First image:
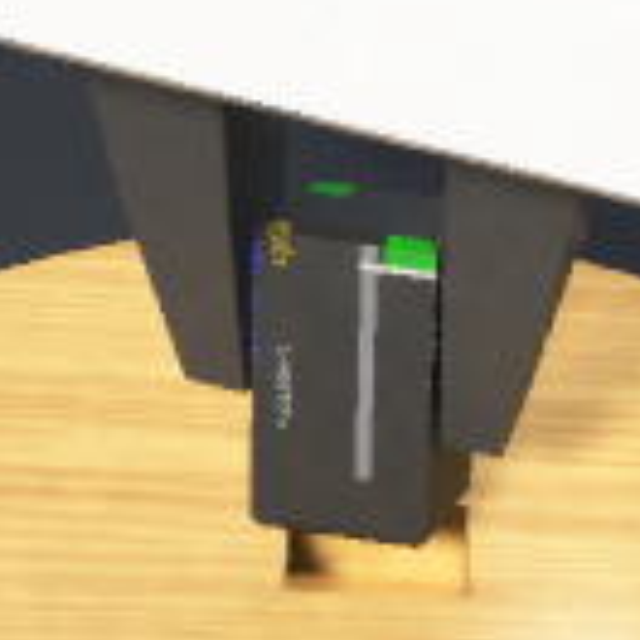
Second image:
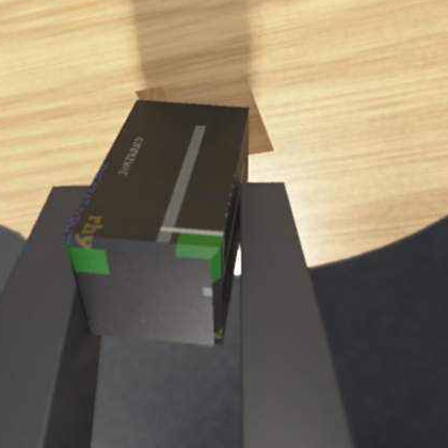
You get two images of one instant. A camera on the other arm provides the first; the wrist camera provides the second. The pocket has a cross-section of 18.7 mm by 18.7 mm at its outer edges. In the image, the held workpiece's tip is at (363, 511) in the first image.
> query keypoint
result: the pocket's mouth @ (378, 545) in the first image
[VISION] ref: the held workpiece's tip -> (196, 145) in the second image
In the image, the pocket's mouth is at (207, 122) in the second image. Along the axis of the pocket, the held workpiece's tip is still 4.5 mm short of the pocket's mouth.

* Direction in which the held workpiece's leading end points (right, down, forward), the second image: [0.08, -0.56, 0.82]
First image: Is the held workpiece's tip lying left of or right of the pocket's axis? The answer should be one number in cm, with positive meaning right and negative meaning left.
-0.17
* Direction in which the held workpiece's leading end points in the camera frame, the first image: [-0.11, 0.90, 0.43]
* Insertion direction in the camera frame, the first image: [-0.13, 0.81, 0.57]
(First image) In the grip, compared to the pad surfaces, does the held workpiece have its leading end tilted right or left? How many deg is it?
Right, 7 degrees
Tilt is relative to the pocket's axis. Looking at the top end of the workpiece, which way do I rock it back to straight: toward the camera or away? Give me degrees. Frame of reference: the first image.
Toward the camera, 9°
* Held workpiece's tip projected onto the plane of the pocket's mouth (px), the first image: (361, 548)
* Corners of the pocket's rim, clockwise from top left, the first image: (288, 496), (467, 504), (472, 597), (283, 590)
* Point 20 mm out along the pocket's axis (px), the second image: (191, 216)
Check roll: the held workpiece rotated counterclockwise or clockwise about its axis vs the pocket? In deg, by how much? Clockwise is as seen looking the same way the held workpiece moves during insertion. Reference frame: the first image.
Clockwise, 17 degrees
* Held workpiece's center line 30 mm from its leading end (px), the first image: (371, 222)
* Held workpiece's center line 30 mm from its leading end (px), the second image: (149, 291)
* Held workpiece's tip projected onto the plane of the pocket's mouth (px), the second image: (199, 127)
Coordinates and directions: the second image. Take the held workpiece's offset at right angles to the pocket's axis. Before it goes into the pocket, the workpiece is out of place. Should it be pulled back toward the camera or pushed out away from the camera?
Pulled back
